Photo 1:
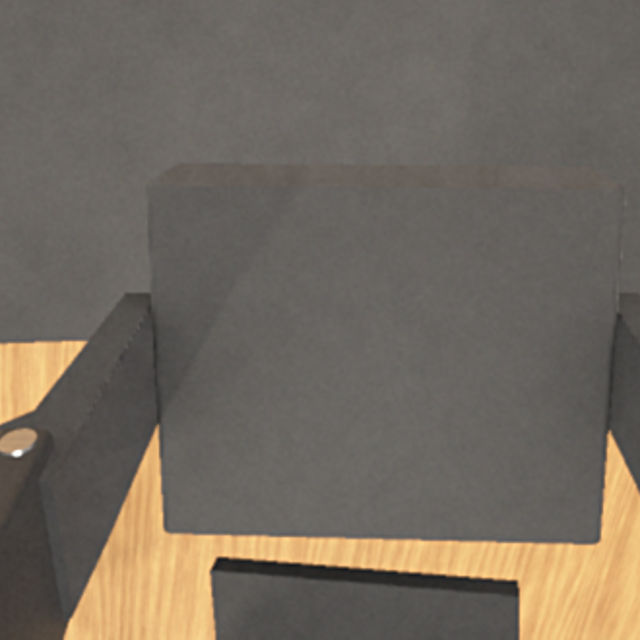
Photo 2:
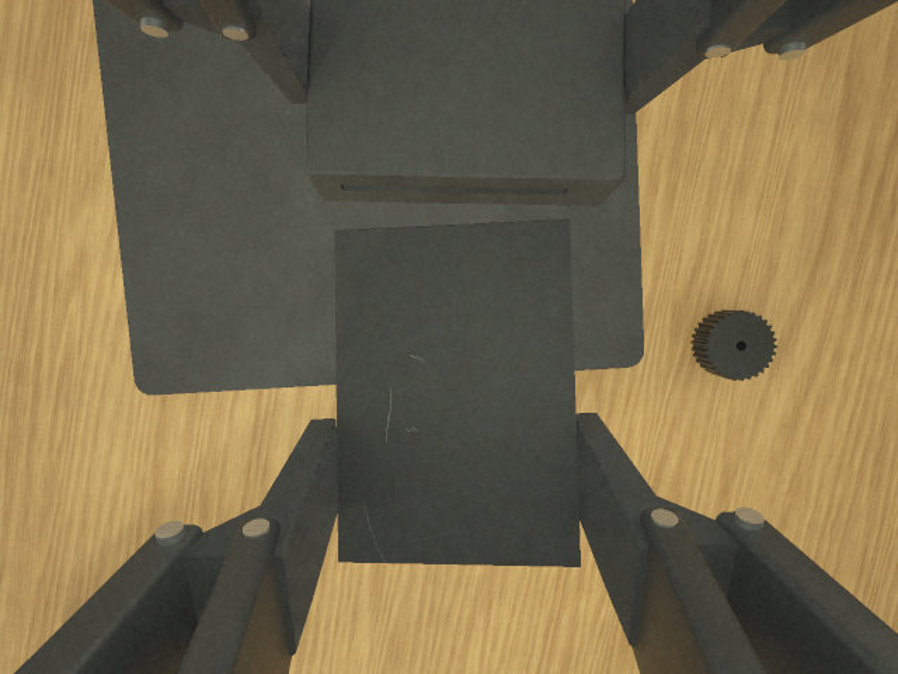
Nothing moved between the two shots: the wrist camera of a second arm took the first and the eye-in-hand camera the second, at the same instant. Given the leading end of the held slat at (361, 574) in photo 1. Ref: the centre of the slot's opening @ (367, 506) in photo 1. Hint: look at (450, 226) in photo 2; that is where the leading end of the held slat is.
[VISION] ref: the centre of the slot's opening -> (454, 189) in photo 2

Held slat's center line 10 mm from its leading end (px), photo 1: (363, 618)
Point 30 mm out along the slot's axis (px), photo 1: (366, 634)
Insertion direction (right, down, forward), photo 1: [0.00, -0.98, -0.19]
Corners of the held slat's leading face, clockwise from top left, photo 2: (334, 230), (569, 218), (567, 223), (339, 233)
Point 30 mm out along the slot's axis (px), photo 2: (452, 298)
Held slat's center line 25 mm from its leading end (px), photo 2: (452, 320)
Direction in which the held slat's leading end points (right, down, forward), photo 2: [-0.02, -1.00, 0.05]
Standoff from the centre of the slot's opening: 11.7 mm
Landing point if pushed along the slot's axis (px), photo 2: (451, 183)
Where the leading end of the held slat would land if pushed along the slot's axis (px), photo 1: (361, 522)

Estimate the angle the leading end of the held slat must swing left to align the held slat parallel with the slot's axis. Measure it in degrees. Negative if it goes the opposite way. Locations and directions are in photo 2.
-2

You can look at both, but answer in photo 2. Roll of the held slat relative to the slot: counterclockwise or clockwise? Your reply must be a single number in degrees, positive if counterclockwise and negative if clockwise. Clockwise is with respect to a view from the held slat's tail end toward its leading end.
7

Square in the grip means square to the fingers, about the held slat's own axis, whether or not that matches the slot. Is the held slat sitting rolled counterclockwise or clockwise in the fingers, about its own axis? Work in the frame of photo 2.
Counterclockwise

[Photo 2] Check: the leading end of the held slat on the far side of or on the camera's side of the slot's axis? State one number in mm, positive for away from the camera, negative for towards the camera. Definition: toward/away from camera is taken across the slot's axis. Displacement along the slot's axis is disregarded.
-5.0

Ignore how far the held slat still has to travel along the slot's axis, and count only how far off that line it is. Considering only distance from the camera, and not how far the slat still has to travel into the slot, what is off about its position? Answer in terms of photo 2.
It is too close to the camera
